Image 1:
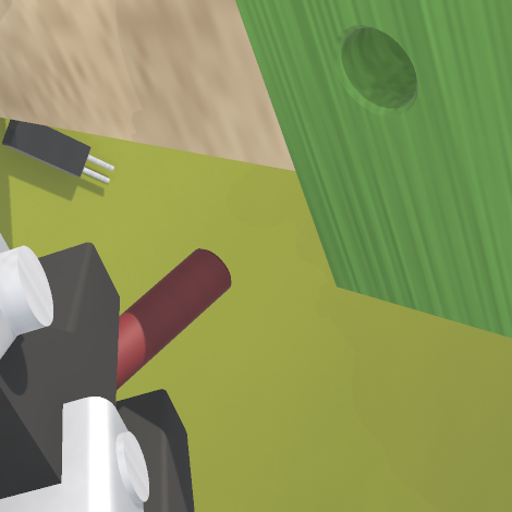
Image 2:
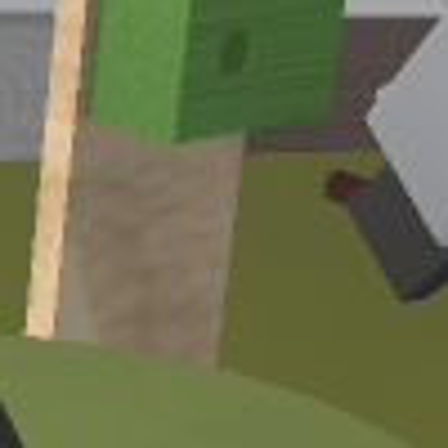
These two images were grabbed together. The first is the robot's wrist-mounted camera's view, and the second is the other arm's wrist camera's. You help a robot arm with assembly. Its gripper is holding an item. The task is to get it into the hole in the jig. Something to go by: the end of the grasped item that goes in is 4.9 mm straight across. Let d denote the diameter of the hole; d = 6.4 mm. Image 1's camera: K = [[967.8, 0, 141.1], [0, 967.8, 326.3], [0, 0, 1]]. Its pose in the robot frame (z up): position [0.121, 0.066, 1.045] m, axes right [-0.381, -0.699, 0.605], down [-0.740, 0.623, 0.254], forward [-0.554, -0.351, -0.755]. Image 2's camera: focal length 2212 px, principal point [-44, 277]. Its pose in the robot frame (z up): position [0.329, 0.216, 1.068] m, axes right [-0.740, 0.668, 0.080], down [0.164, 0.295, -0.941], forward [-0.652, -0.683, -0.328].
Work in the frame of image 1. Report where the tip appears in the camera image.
[214, 266]
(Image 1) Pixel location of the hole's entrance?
[374, 72]
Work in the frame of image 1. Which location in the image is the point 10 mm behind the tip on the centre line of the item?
[140, 332]
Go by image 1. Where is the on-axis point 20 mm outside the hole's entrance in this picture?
[180, 239]
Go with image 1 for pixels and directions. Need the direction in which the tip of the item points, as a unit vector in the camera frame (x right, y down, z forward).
[0.70, -0.62, 0.34]
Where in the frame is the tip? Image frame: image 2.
[332, 184]
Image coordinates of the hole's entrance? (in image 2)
[236, 53]
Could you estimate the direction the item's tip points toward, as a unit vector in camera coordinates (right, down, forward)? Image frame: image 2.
[-0.67, -0.30, 0.68]
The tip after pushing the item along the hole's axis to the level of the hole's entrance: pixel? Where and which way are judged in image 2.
[301, 173]
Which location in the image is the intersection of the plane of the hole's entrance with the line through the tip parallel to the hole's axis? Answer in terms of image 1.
[256, 229]
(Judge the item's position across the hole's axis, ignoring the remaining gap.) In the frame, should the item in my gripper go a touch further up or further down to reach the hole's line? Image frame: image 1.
up
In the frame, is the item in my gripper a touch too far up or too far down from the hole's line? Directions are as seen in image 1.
down
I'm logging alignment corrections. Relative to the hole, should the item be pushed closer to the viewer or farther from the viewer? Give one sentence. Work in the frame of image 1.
It should be pushed closer to the viewer.
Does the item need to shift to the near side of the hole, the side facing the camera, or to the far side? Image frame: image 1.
near
